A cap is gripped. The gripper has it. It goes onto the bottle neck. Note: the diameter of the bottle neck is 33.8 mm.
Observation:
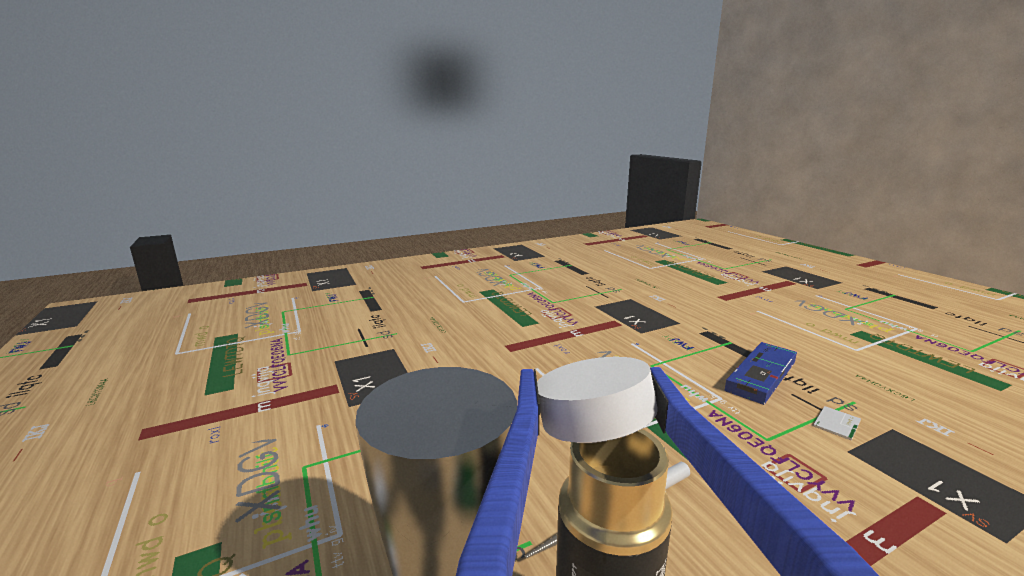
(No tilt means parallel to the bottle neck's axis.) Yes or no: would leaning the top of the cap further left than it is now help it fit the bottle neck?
no

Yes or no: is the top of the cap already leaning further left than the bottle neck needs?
yes

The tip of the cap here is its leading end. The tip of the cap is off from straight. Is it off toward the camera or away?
toward

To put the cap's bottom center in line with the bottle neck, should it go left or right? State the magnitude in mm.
7.5 mm right

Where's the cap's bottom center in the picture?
(599, 415)

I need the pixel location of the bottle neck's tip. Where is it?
(618, 449)

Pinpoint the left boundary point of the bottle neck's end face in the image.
(572, 443)

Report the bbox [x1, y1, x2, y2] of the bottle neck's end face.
[572, 422, 666, 483]

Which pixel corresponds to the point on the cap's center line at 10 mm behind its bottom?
(593, 387)

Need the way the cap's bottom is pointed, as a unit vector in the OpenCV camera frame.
[0.21, 0.97, 0.12]

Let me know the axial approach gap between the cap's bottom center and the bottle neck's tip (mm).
12.9

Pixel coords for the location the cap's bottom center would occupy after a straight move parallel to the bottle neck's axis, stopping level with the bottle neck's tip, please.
(597, 446)

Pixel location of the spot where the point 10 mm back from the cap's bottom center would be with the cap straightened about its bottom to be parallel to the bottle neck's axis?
(600, 390)
